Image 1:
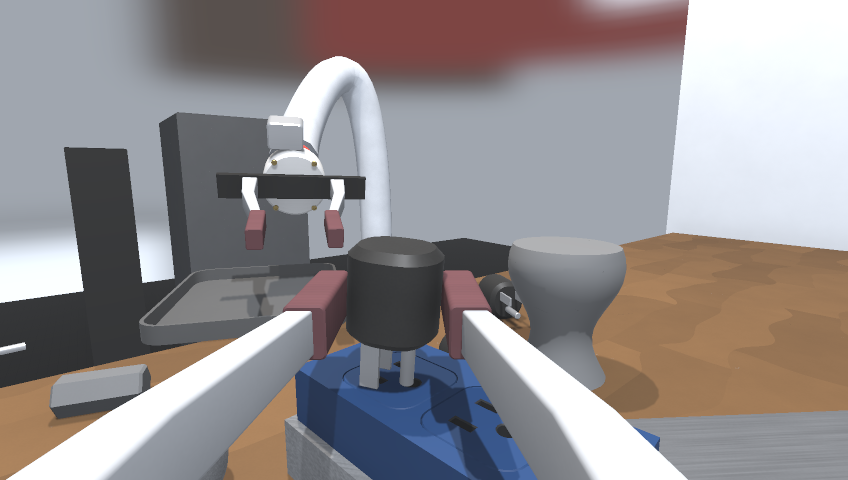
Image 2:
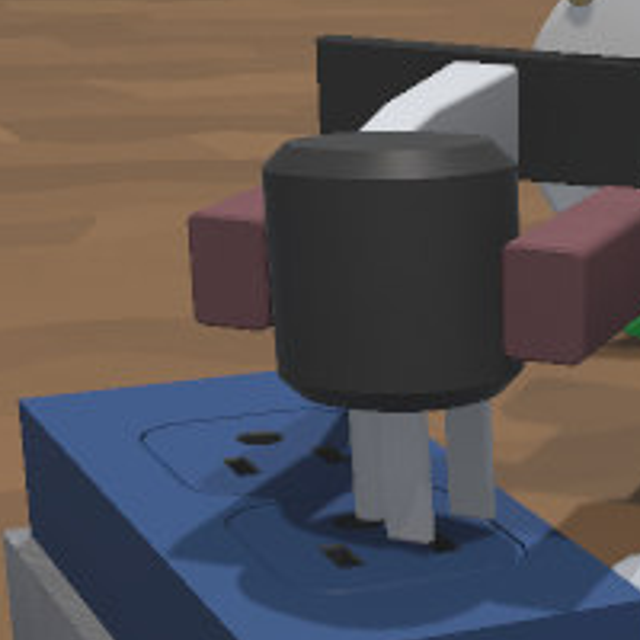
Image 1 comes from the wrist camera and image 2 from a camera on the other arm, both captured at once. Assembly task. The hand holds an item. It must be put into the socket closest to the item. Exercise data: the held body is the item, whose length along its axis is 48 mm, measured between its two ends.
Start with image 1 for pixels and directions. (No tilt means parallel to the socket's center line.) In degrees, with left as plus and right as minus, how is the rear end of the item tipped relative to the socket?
-3.5°
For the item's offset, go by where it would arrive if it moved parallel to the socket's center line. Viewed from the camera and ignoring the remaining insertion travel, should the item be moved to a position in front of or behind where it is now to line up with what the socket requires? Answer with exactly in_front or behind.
behind
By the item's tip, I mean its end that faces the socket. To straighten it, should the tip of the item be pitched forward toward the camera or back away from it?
The tip should be pitched forward toward the camera.
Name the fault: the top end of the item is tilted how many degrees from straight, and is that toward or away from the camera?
3.8 degrees toward the camera
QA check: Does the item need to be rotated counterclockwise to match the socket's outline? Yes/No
No
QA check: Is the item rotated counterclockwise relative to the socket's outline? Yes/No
Yes
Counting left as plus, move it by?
-4 mm
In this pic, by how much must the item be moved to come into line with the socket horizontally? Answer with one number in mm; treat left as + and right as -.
-4 mm
